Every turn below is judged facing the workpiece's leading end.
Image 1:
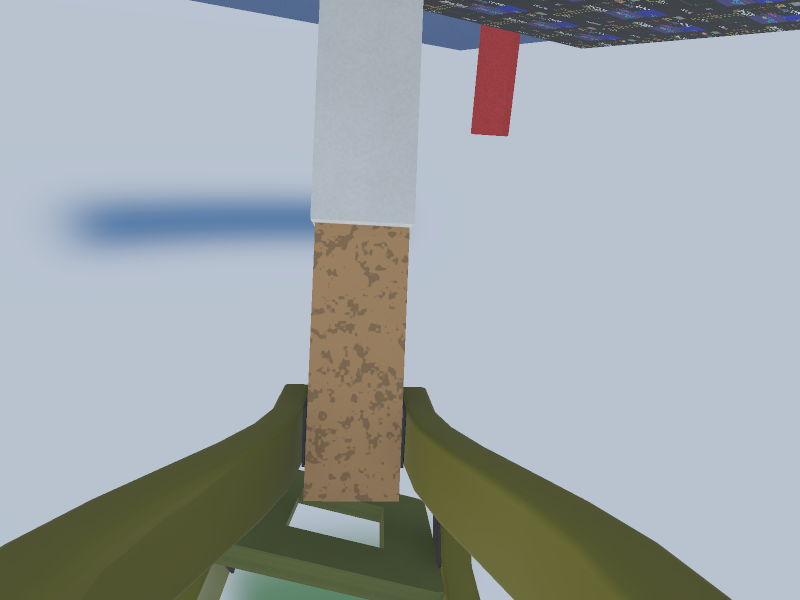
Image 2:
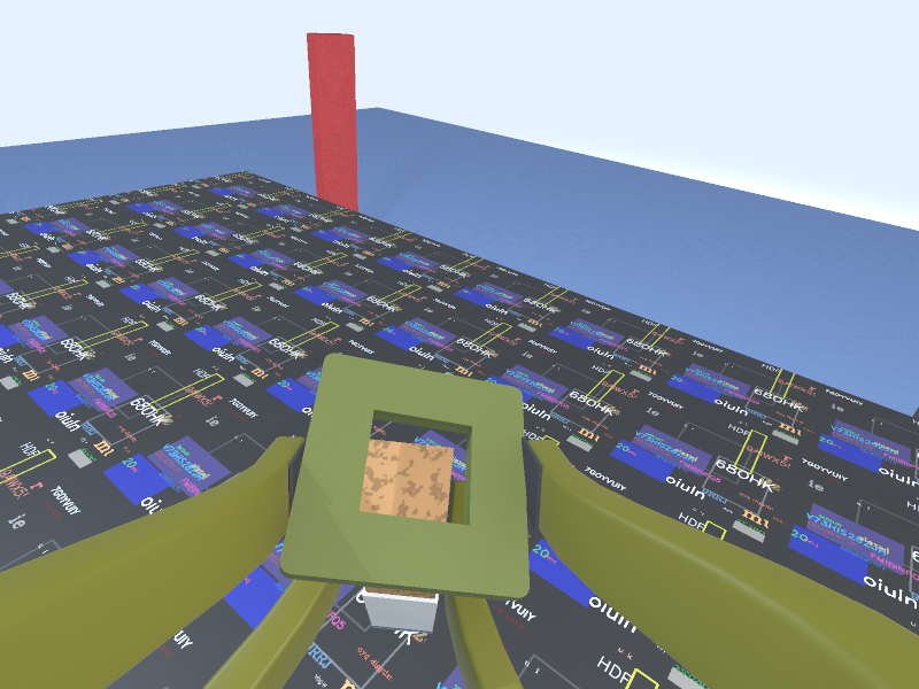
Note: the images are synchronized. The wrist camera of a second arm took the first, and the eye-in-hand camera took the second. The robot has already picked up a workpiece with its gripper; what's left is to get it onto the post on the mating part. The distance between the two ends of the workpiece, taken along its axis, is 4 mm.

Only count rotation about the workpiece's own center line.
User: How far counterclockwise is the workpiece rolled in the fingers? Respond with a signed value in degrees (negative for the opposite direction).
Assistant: +3.4
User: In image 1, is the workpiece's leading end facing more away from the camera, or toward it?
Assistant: toward
